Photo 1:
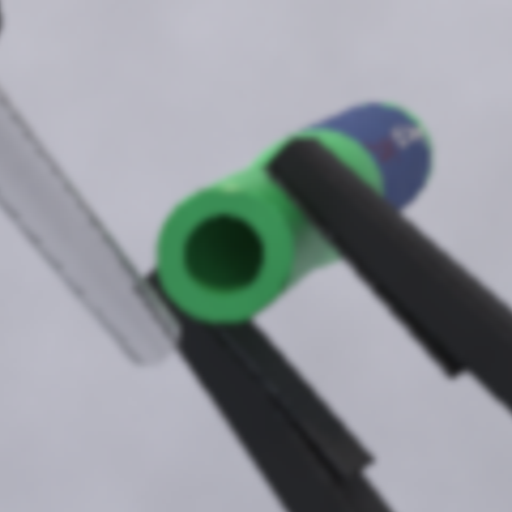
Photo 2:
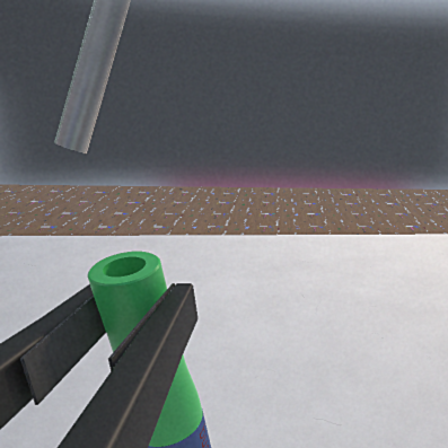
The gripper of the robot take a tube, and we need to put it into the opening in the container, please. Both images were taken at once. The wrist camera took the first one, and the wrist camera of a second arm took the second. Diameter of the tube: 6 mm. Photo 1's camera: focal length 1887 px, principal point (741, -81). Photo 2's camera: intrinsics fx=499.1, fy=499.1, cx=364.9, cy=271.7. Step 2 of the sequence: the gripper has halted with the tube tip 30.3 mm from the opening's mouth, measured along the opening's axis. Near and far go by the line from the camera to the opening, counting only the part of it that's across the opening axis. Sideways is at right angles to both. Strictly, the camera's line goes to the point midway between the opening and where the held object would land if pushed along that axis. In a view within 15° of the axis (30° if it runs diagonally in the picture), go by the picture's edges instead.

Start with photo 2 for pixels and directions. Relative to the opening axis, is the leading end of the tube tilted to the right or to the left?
Left

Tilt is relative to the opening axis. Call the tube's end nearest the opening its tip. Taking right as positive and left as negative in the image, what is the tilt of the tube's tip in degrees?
-29°

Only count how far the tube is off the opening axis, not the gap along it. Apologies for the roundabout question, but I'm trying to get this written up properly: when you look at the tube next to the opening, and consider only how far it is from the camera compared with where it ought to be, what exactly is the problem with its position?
It's too close to the camera

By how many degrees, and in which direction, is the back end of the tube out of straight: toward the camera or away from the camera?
10°, away from the camera

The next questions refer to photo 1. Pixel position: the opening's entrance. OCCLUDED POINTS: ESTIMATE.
(223, 254)

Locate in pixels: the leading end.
(150, 339)

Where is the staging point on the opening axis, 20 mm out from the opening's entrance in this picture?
(176, 284)

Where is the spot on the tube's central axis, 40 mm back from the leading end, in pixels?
(29, 185)

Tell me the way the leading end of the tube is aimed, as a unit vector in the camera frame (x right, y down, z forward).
[-0.01, 0.52, 0.85]

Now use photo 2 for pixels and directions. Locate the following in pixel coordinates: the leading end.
(70, 148)

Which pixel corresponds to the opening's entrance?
(124, 266)

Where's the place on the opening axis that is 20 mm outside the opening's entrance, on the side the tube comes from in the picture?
(102, 189)

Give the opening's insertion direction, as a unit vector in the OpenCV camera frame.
[0.00, 0.86, 0.51]

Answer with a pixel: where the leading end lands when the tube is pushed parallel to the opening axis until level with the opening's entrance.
(109, 272)

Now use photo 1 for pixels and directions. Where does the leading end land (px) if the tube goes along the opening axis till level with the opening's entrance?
(225, 286)

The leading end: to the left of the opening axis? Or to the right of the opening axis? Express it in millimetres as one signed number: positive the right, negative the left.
+0.3
